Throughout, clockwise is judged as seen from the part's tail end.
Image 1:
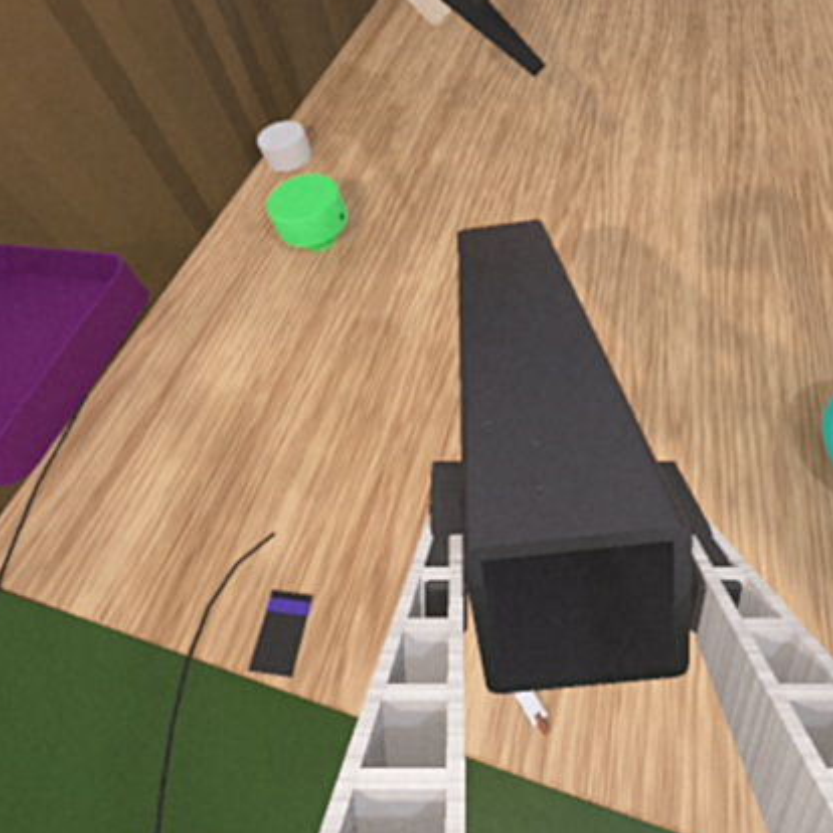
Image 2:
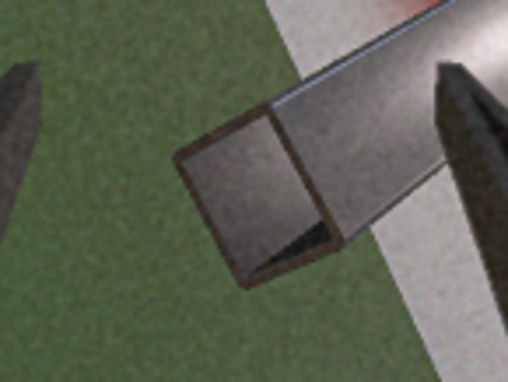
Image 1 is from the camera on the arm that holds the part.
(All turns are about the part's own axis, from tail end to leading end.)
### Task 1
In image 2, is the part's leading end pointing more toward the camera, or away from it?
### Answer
Toward
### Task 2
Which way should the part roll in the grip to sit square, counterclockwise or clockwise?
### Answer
Clockwise
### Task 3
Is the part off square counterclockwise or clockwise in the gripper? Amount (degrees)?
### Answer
Counterclockwise, 8.0°
